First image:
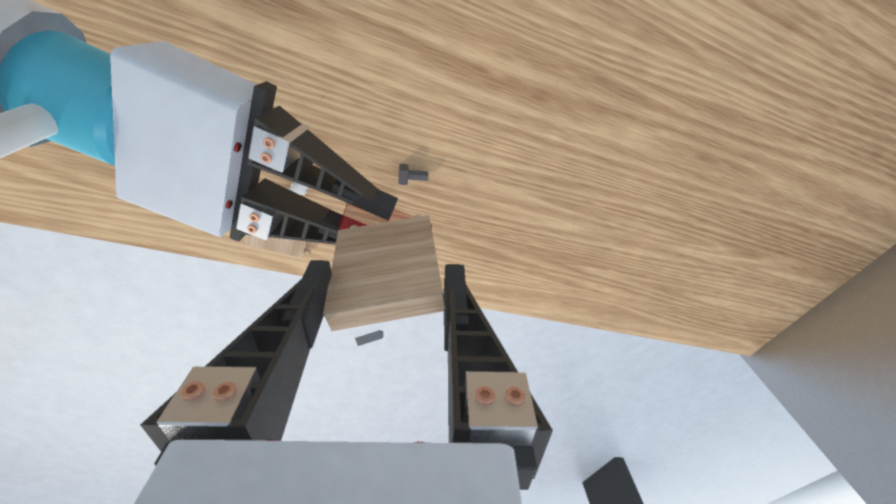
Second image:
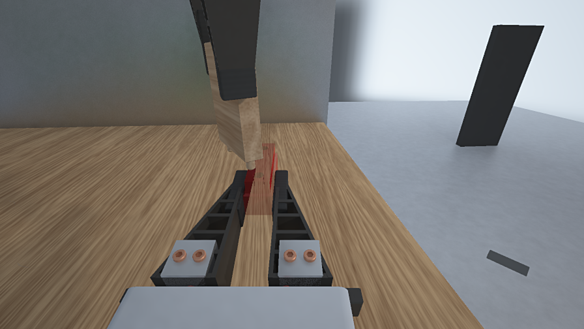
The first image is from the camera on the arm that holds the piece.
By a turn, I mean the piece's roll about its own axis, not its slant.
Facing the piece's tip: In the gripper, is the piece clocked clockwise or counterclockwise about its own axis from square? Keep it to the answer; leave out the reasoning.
Clockwise
